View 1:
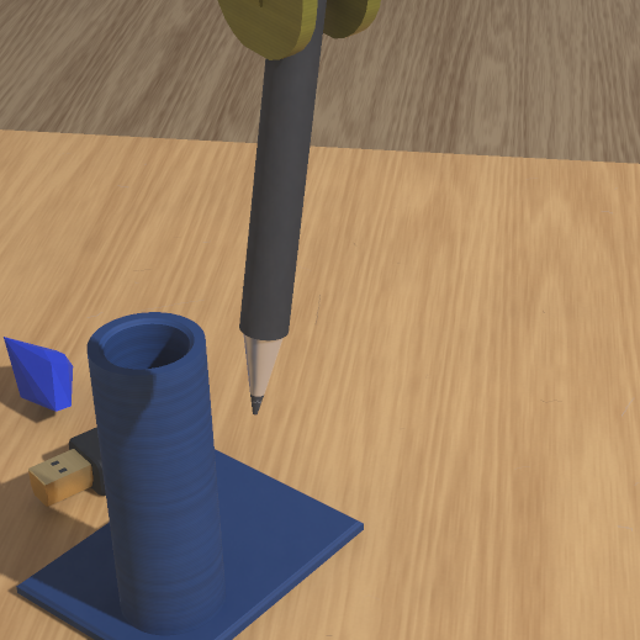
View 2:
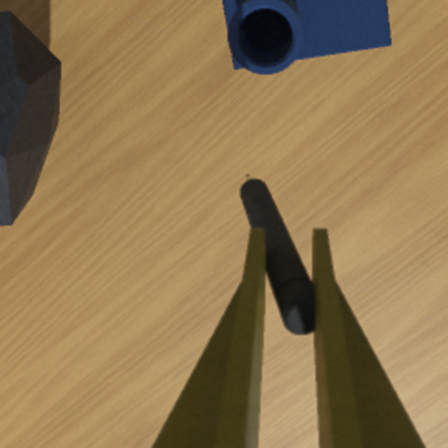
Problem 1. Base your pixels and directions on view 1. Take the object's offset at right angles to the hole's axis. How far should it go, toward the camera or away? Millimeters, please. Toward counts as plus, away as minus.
-36 mm

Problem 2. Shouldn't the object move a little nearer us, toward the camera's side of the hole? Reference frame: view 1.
No

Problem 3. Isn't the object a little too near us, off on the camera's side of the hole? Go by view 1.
Yes

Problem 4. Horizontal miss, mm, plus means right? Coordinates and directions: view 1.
18 mm

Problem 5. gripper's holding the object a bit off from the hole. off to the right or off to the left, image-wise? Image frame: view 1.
to the right

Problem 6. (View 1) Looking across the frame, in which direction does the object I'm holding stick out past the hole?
To the right.

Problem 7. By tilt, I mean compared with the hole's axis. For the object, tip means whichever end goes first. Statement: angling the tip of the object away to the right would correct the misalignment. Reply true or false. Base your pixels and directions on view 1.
true

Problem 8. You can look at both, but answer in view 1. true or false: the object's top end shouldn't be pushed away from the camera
true

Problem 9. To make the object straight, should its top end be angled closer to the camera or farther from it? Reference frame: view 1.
It should be angled closer to the camera.
